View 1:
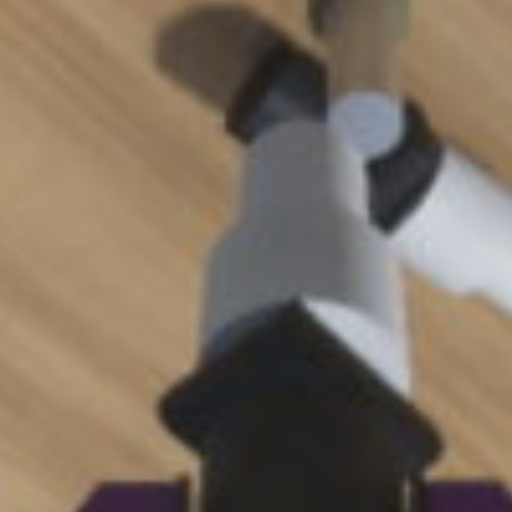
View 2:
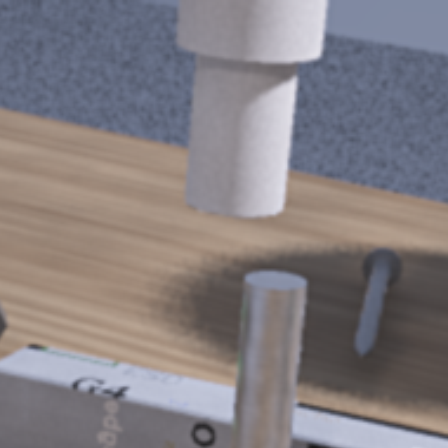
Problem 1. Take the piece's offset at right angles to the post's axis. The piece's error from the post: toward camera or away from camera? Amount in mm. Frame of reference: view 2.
Toward camera, 2 mm.
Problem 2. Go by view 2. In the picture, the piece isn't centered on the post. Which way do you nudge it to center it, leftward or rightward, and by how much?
Rightward, 7 mm
